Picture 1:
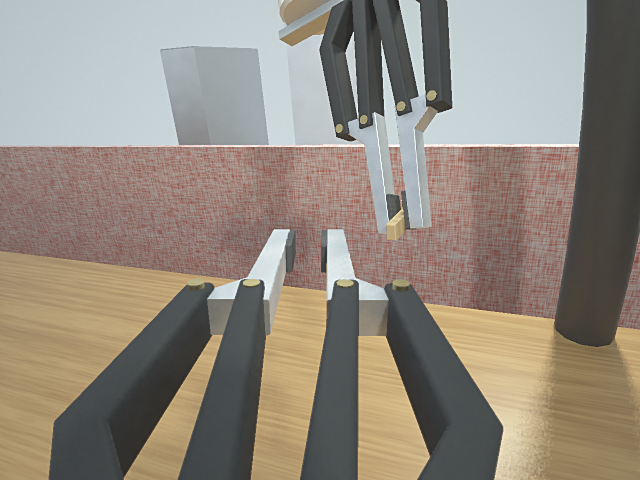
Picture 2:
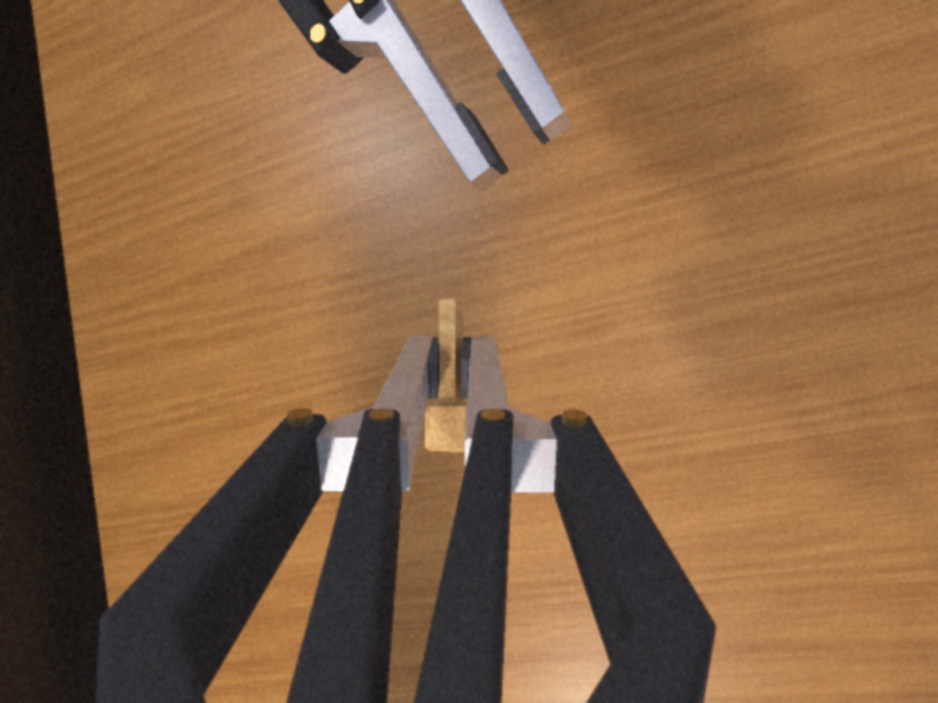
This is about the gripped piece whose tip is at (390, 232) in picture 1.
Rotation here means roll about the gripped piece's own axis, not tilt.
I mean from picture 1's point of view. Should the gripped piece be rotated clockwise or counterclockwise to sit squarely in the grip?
counterclockwise
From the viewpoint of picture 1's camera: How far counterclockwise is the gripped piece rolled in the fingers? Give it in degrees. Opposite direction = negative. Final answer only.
-14
